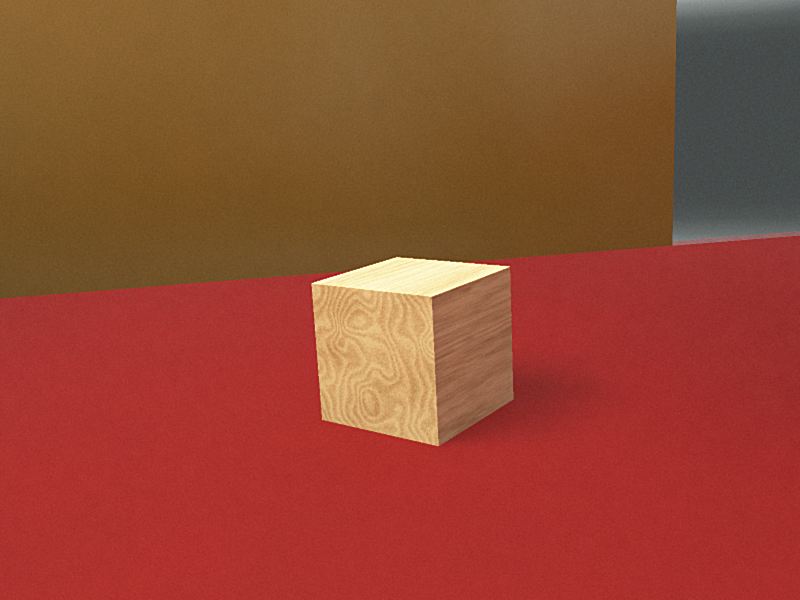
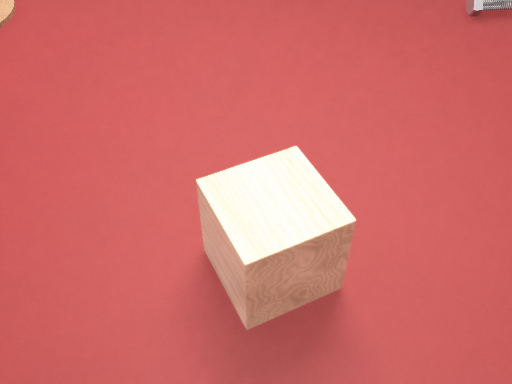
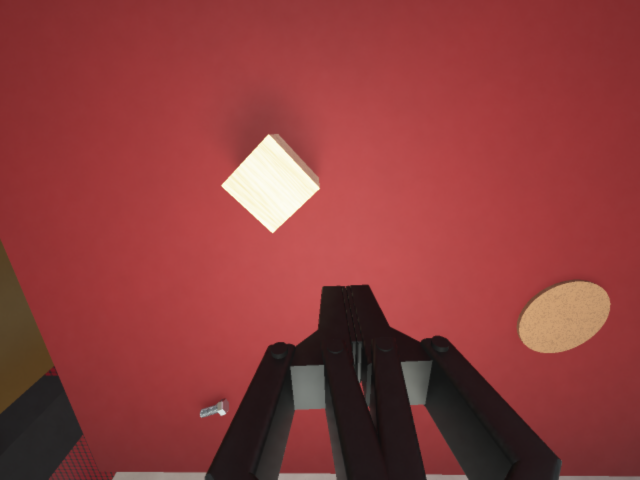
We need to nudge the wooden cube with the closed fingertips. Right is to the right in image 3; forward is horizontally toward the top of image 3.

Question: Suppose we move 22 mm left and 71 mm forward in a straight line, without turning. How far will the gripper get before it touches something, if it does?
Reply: All the way
